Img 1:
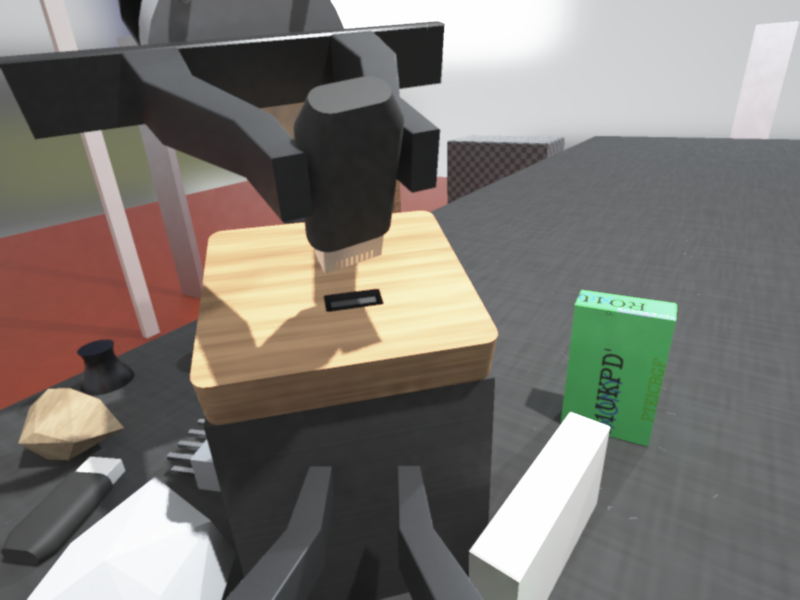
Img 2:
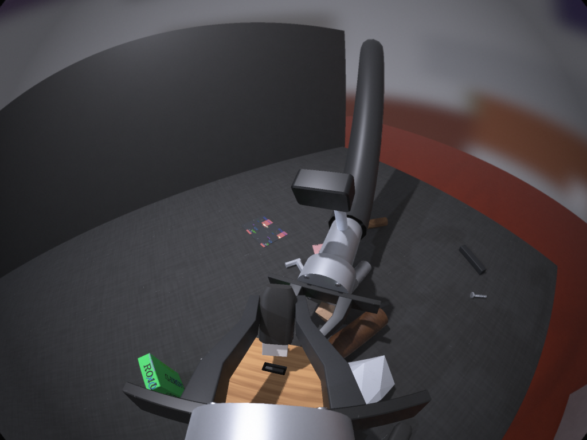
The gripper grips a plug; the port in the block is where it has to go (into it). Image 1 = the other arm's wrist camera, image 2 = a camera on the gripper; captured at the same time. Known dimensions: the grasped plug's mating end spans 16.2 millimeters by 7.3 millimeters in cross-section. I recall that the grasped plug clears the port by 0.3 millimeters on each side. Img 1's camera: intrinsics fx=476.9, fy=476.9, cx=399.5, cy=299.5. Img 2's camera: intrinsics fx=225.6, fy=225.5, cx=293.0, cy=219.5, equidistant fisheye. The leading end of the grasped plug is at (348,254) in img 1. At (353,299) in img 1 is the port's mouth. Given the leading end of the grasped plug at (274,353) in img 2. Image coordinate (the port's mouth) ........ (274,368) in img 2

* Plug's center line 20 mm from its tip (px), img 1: (349,202)

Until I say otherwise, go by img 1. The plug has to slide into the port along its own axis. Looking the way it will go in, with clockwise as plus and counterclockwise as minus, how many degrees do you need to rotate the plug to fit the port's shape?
+14°

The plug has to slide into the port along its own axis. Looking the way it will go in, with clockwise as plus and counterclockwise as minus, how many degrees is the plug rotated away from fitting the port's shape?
-14°

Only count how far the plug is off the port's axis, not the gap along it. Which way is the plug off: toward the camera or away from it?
Toward the camera, 2 mm.

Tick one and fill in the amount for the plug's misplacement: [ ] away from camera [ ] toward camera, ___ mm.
Toward camera, 2 mm
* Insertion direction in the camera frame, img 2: [0.00, 0.94, 0.35]
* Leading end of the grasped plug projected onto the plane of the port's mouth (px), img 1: (352,304)
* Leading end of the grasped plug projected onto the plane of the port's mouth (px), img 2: (276,366)

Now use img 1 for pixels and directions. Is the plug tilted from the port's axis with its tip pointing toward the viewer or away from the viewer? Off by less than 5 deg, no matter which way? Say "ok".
Away

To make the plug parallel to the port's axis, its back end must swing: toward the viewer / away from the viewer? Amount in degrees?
20 deg away
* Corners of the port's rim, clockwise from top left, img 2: (264,361), (287,366), (284,375), (261,370)
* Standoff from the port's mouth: 17 mm
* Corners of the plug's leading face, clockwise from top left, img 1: (314,253), (371,235), (382,255), (325,274)

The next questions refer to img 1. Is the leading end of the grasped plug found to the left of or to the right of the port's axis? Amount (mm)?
0 mm
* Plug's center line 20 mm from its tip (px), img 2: (276,327)
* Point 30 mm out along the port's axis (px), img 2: (271,343)
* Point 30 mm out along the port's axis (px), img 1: (348,208)

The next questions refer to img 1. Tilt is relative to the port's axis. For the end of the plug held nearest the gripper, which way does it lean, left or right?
right

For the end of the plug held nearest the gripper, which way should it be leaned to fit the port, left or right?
left
